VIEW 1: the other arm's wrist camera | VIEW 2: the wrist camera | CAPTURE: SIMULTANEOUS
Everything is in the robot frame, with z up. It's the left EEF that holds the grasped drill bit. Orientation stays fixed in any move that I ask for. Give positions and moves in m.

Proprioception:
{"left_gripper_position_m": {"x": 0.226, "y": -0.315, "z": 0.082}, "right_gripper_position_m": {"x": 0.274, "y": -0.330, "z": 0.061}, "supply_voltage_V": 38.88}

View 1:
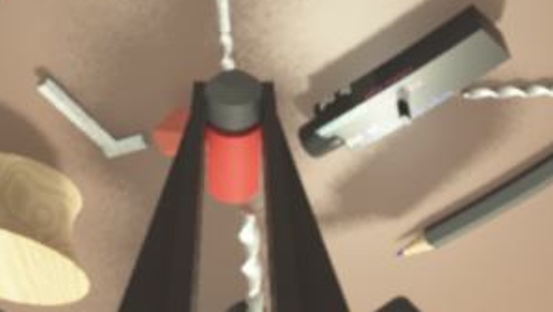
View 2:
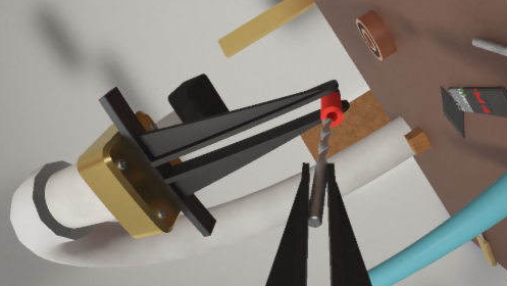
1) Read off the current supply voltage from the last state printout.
38.88 V
